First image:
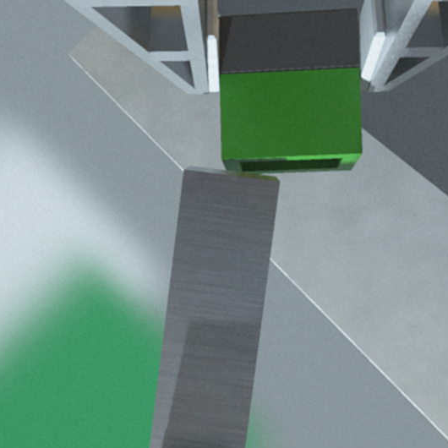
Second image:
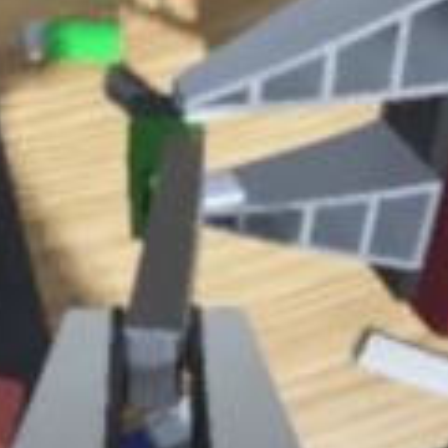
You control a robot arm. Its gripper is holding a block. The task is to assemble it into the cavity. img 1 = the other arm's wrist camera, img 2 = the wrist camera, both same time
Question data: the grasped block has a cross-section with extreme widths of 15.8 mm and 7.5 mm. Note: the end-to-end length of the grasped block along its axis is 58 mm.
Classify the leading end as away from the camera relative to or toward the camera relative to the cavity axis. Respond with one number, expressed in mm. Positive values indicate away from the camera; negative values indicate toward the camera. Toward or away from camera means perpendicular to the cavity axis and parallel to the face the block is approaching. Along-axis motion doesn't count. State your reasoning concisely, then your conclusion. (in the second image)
The second image: leading end at [185, 169], cavity at [165, 200]
The first image: leading end at [233, 172], cavity at [290, 165]
Let g be the gap along the axis, d the offset away from the second image's camera, and s the offset to the right in the second image
s ≈ 4.0 mm
In the second image it looks -6.2 mm out along the axis: 0.66 g + 0.75 d - 0.01 s = -6.2
In the first image it looks 0.8 mm out along the axis: 0.98 g + 0.01 d - 0.19 s = 0.8
Solving: g = 1.7 mm, d = -9.7 mm
=> -9.7
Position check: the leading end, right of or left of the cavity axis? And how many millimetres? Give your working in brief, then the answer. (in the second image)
Leading end at [185, 169], cavity at [165, 200]
Gap along the axis ≈ 1.7 mm
Pushed straight in, it lands at [185, 164]
Its miss has a component of 20.7 px right
Scale that way ≈ 5.23 px/mm
Offset = 20.7 / 5.23 = 4.0 mm
=> right, 4.0 mm
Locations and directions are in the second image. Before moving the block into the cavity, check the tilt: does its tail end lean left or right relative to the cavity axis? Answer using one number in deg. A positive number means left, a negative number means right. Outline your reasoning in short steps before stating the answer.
Leading end at [185, 169]
50 mm back along its center line: [158, 336]
If it were straight, that would be at [192, 371]
The difference has a component of 33.9 px left
At about 7.3 px/mm, that's 33.9 / 7.3 = 4.6 mm
Its tail end leans asin(4.6 / 50) = 5° that way, so its leading end points right
=> 5
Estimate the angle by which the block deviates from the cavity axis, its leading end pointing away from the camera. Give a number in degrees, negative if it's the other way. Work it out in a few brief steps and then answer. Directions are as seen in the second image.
Leading end at [185, 169]
50 mm back along its center line: [158, 336]
If it were straight, that would be at [192, 371]
The difference has a component of 31.2 px toward the camera
At about 3.94 px/mm, that's 31.2 / 3.94 = 7.9 mm
Its tail end leans asin(7.9 / 50) = 9° that way, so its leading end points away from the camera
=> 9
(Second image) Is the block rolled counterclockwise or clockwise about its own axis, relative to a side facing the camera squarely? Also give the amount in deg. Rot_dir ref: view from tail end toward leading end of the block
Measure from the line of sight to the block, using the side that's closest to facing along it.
counterclockwise, 6°
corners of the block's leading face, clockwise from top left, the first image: [189, 165], [275, 176], [275, 179], [193, 169]
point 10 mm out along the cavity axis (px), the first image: [291, 222]
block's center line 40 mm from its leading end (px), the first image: [203, 405]
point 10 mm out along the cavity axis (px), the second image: [165, 233]
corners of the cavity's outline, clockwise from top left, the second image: [140, 169], [188, 168], [188, 229], [143, 230]
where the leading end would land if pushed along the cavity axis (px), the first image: [233, 162]
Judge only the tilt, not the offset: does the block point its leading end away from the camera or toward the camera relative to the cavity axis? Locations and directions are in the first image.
toward
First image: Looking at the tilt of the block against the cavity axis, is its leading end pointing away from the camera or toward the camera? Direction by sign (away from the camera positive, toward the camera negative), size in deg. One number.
-5
